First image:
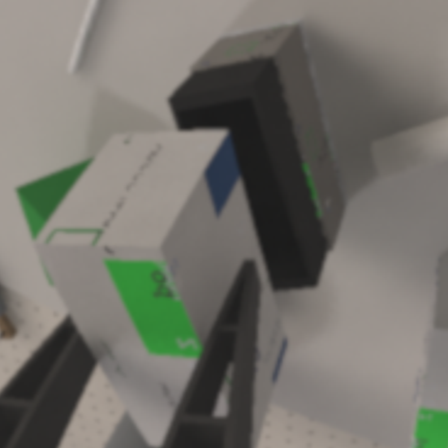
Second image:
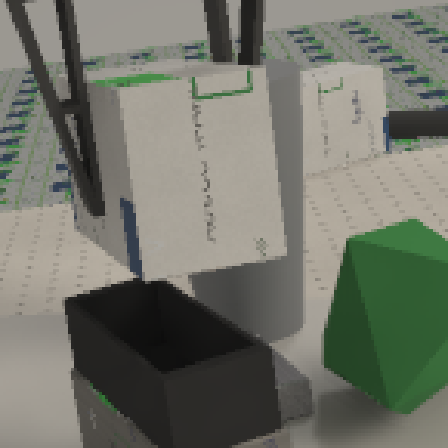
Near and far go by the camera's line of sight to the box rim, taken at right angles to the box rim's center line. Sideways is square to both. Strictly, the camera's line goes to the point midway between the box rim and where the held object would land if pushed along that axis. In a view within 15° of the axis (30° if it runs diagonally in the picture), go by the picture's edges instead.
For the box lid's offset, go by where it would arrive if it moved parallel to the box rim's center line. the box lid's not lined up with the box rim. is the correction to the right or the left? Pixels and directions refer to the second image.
to the left
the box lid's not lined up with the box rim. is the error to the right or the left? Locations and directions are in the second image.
to the right
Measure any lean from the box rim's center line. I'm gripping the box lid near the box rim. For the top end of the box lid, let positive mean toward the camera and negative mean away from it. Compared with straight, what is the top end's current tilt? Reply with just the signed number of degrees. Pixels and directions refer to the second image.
-6
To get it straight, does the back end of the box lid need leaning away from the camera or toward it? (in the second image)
Toward the camera
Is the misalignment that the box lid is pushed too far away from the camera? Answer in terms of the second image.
Yes
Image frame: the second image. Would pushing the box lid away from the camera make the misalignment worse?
Yes
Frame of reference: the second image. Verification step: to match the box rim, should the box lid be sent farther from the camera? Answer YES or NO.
NO
